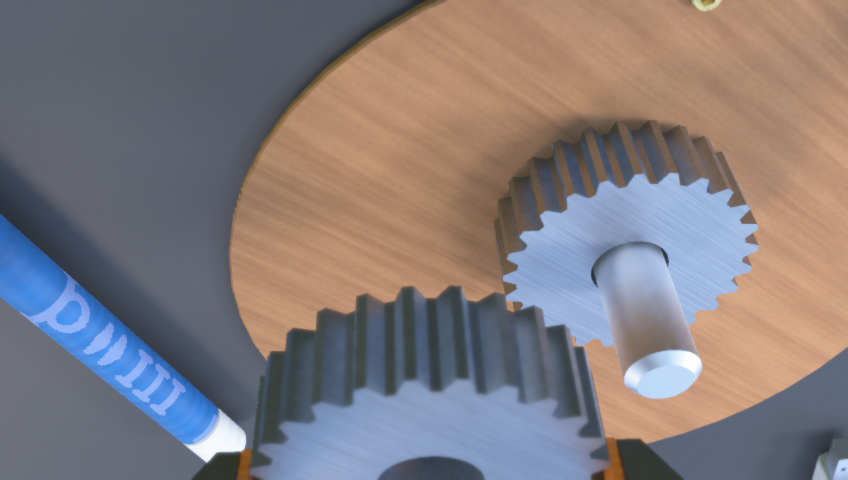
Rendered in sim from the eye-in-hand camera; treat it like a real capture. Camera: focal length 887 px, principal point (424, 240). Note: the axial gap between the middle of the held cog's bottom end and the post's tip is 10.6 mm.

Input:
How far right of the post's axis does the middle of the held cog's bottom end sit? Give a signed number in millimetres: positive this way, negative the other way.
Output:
-39

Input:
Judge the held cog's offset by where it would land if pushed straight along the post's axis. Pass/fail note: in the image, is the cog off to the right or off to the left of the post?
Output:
Off to the left

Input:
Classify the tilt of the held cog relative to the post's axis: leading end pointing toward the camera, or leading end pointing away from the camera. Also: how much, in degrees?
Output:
Away, 1°

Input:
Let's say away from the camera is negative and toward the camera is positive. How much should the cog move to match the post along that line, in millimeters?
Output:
-25 mm

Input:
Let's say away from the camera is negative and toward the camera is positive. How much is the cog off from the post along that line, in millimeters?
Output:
+25 mm

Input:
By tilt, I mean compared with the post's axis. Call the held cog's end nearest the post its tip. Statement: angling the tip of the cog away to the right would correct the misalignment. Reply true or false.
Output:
false

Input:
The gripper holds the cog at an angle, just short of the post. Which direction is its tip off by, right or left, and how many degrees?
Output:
Right, 2 degrees
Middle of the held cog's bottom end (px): (426, 395)
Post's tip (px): (665, 382)
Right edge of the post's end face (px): (694, 376)
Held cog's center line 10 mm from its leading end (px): (429, 452)
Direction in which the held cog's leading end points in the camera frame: [-0.04, -0.71, 0.70]
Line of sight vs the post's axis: 58°
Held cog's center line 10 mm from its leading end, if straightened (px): (431, 452)
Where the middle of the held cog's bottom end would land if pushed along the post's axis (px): (421, 339)
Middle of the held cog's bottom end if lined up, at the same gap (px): (681, 434)
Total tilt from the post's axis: 2°
